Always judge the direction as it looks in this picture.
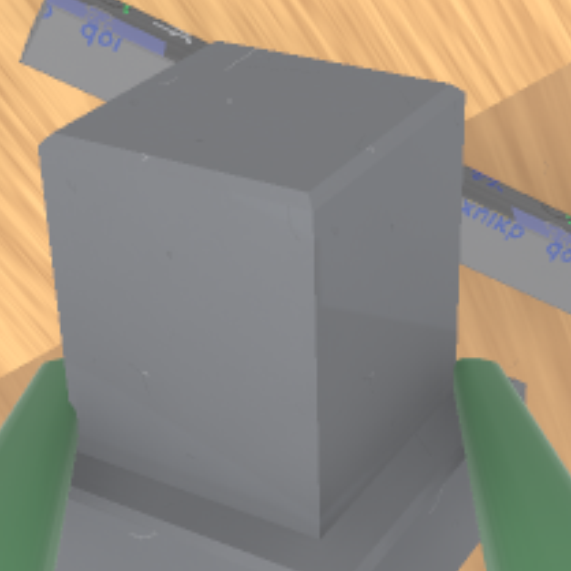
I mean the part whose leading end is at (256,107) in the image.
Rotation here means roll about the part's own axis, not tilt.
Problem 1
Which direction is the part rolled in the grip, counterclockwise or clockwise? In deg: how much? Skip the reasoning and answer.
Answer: 32° clockwise
